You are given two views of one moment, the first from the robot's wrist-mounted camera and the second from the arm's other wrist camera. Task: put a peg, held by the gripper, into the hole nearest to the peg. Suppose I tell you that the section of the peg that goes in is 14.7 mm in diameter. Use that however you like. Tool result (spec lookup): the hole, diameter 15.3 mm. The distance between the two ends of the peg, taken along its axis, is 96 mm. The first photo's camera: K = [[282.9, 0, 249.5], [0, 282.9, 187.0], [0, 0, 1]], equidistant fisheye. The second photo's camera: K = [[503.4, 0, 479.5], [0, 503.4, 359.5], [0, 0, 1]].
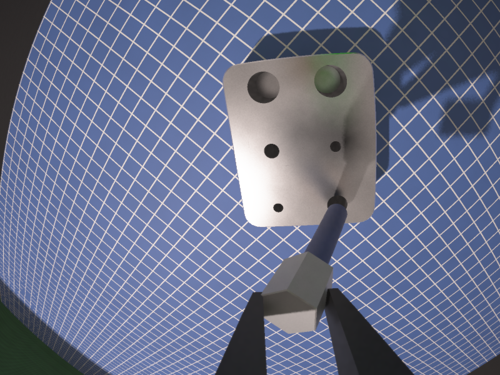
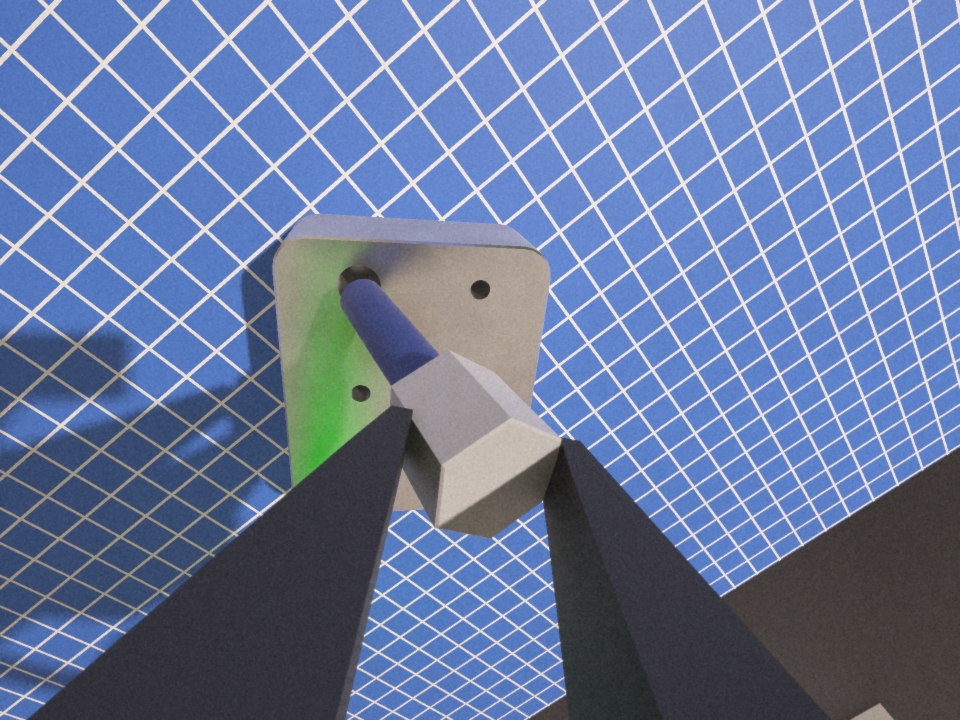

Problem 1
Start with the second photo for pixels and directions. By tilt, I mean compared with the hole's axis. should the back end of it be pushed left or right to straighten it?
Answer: left

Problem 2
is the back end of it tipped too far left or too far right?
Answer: right

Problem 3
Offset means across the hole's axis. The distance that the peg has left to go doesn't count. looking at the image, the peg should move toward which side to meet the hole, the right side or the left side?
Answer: the left side
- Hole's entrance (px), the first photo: (337, 204)
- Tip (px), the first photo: (337, 213)
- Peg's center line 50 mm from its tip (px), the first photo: (318, 254)
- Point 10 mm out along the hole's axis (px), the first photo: (338, 211)
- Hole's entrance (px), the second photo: (359, 286)
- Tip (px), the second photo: (362, 299)
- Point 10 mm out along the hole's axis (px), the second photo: (358, 295)
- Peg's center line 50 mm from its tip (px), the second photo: (414, 369)
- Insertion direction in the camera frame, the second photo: [-0.18, -0.44, 0.88]
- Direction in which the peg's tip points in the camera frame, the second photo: [-0.45, -0.45, 0.77]
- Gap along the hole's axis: 13.6 mm
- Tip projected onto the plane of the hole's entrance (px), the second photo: (363, 287)
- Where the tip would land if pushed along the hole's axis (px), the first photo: (335, 204)
